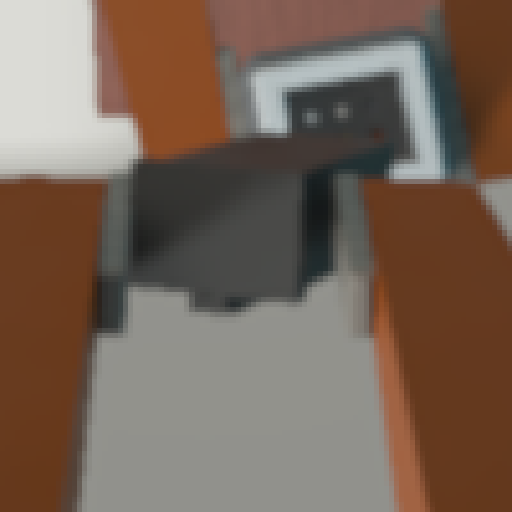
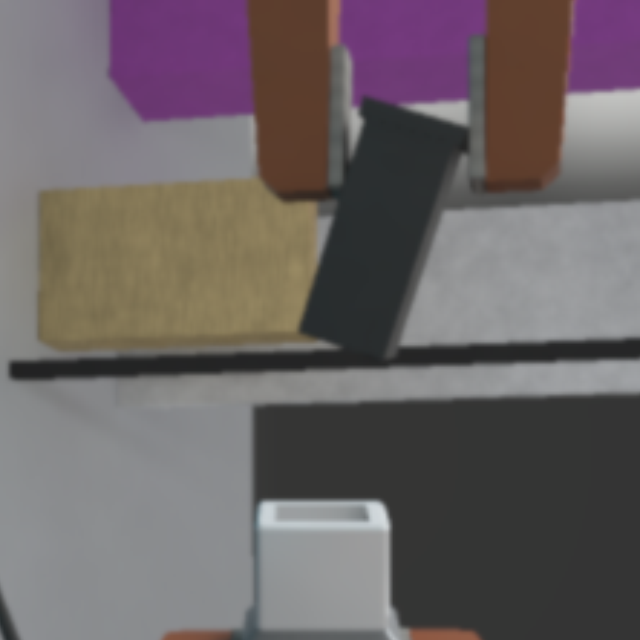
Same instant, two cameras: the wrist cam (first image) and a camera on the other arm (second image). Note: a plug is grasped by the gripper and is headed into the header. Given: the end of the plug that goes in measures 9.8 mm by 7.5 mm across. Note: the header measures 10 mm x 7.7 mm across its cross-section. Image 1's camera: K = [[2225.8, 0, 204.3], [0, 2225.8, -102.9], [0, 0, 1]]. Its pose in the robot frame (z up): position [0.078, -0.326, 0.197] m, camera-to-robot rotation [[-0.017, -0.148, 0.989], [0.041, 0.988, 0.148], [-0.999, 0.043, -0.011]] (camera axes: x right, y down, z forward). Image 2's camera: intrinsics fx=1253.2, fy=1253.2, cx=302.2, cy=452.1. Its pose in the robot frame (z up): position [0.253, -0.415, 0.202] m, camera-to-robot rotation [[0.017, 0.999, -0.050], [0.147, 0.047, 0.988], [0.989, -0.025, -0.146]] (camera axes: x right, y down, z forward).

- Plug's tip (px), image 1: (327, 187)
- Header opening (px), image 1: (349, 126)
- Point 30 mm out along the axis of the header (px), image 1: (359, 134)
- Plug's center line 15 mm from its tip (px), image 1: (263, 211)
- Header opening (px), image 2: (321, 513)
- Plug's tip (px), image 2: (346, 346)
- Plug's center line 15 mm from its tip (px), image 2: (389, 211)
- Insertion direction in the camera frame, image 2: [0.00, 0.98, 0.19]
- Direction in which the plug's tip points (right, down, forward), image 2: [-0.30, 0.94, 0.17]
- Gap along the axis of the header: 1.75 cm
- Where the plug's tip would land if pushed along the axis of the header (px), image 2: (345, 505)
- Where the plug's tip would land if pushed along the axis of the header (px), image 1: (325, 177)
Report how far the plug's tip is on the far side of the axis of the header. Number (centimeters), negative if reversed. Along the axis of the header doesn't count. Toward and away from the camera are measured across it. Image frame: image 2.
+0.37
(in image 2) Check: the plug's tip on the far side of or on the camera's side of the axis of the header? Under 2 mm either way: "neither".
Far side
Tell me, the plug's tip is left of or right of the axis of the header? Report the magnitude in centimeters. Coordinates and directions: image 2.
Right, 0.26 cm
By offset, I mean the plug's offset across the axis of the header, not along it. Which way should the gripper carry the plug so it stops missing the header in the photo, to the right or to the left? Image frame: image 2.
It should carry it to the left.
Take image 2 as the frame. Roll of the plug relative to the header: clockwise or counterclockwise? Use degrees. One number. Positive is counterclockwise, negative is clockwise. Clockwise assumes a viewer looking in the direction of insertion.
-14
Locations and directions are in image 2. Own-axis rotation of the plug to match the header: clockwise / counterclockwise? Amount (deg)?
Counterclockwise, 14°
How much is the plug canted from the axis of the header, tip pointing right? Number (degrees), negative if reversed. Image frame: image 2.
-18
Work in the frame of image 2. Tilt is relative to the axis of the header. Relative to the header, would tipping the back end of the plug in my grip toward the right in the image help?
No
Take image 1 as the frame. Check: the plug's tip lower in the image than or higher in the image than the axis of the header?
Lower
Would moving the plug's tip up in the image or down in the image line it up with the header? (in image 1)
Up
